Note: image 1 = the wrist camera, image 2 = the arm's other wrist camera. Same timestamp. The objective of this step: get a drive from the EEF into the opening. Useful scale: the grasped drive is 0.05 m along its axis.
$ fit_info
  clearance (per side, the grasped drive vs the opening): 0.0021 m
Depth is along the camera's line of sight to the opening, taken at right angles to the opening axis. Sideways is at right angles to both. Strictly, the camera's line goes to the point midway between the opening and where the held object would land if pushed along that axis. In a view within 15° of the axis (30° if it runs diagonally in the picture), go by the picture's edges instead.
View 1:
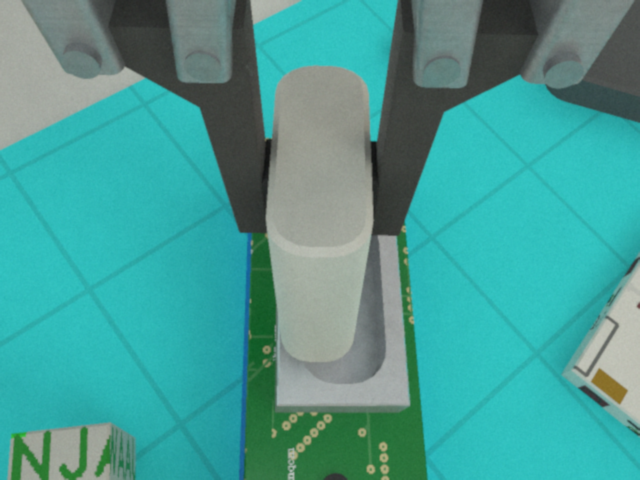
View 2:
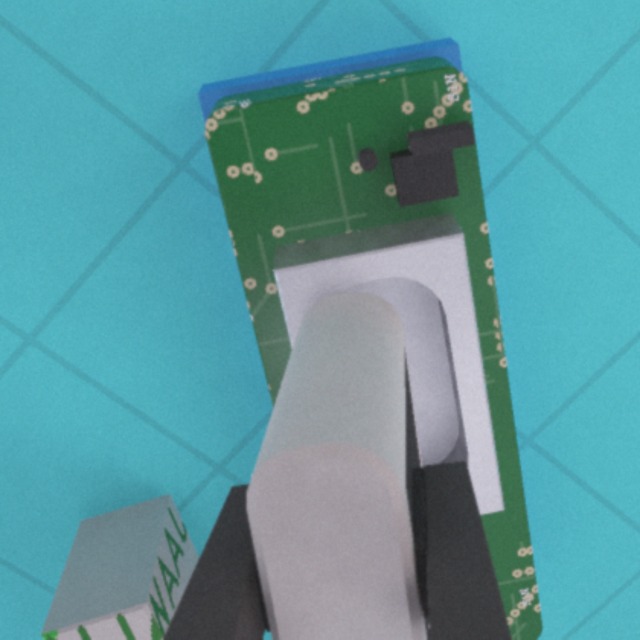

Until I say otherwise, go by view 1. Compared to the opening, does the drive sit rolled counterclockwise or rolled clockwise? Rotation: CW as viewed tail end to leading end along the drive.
Clockwise

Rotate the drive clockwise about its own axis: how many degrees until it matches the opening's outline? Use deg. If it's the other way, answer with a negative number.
-2.4

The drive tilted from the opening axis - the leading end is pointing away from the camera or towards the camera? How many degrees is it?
Towards, 3.5 deg

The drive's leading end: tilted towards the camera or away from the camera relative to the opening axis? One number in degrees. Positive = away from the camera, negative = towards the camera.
-3.5

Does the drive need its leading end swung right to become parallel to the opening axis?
No

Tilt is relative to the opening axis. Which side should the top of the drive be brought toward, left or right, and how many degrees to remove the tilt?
Right, 7.6°
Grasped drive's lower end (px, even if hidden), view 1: (318, 282)
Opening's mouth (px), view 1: (340, 291)
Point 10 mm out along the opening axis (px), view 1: (347, 277)
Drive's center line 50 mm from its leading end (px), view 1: (321, 149)
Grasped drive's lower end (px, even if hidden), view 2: (363, 406)
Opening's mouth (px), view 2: (397, 399)
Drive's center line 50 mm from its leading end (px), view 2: (342, 615)
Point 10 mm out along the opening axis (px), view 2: (404, 432)
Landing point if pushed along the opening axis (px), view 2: (362, 398)
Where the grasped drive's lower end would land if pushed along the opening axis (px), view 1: (317, 285)
